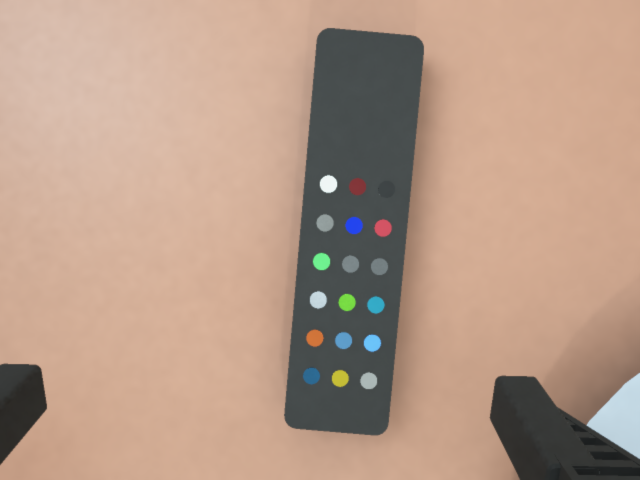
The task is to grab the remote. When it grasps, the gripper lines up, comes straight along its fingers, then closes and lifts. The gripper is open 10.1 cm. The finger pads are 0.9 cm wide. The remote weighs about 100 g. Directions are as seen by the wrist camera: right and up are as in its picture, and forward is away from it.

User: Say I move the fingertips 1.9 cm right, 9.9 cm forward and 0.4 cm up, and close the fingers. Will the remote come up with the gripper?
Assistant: Yes.

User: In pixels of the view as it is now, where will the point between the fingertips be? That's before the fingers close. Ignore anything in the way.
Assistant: [338, 313]

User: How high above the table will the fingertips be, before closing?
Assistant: 1.6 cm

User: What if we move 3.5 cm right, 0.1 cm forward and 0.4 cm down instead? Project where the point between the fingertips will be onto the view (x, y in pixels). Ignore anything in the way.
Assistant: [421, 411]

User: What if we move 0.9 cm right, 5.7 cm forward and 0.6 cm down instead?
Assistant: [312, 359]
